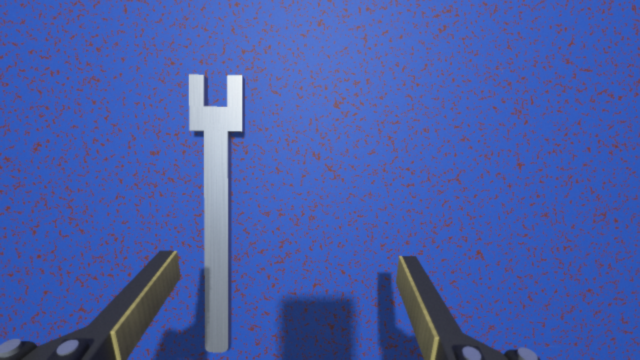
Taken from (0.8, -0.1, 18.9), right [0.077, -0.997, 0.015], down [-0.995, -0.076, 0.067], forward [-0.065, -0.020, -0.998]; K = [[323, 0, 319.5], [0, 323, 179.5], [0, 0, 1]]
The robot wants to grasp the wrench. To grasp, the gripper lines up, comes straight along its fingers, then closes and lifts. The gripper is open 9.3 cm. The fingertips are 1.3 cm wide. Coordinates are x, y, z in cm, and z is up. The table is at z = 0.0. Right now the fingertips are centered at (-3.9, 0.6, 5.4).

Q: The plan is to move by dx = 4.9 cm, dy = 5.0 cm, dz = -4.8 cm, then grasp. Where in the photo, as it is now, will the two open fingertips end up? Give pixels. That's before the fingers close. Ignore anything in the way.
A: (130, 144) and (296, 148)

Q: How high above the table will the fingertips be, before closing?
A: 0.6 cm

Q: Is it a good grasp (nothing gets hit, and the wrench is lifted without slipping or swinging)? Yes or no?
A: Yes

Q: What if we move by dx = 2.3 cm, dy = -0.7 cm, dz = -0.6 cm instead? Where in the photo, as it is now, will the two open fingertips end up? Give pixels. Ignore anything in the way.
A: (203, 210) and (413, 215)

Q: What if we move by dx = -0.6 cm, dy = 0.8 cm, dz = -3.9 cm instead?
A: (194, 251) and (363, 254)

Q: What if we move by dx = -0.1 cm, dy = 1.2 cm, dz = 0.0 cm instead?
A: (150, 264) and (369, 268)
